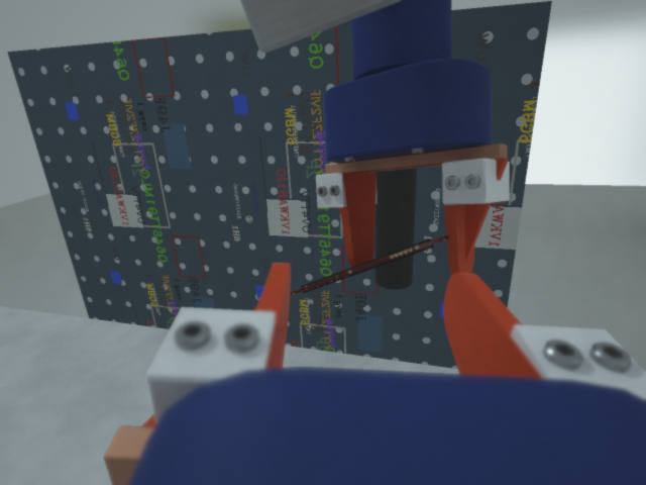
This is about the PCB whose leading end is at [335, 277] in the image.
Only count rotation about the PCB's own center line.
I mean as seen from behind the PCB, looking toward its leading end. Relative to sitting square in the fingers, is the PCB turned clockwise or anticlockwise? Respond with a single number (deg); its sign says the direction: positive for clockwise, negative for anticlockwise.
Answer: +21
